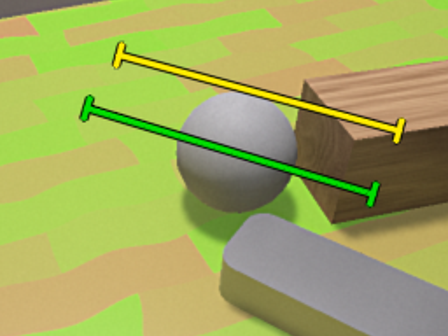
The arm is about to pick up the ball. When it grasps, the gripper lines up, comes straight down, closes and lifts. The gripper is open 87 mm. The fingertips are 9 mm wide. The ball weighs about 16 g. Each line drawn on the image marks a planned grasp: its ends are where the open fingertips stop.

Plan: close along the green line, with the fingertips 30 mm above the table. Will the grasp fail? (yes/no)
yes
